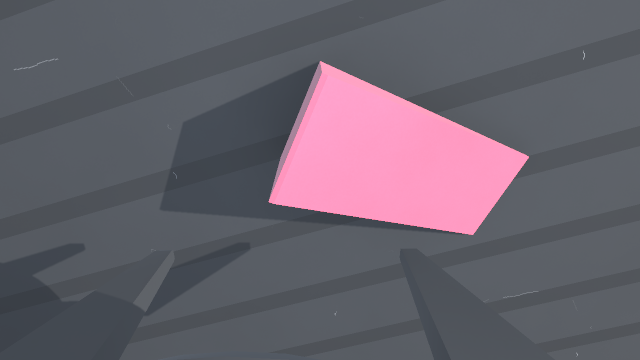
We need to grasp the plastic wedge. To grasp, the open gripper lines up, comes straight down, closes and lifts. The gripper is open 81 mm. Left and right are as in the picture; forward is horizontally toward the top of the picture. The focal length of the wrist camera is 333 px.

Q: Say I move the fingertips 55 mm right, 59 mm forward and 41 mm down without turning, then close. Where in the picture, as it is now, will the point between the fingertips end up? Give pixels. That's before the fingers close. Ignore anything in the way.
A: (426, 69)

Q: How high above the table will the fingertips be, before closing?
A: 12 mm

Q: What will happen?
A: A finger hits the plastic wedge on the way in.

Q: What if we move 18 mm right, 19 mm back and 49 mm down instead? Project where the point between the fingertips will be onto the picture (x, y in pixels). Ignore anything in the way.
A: (330, 226)

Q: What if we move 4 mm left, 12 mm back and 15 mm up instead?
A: (273, 312)
